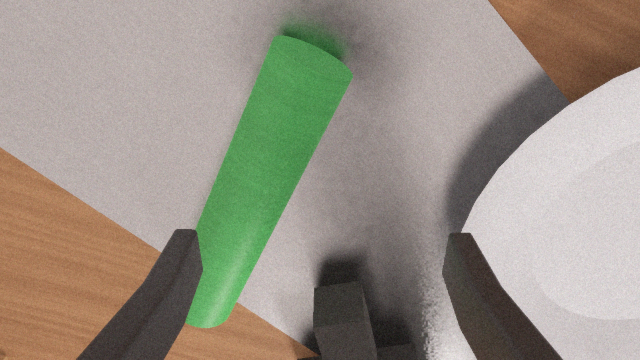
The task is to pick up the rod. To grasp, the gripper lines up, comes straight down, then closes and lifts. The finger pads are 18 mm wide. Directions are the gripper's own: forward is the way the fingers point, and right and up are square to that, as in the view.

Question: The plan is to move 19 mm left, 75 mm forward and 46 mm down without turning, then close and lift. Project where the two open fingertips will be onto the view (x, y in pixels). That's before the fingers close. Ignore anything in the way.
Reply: (209, 227) and (361, 229)

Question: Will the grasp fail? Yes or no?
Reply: Yes
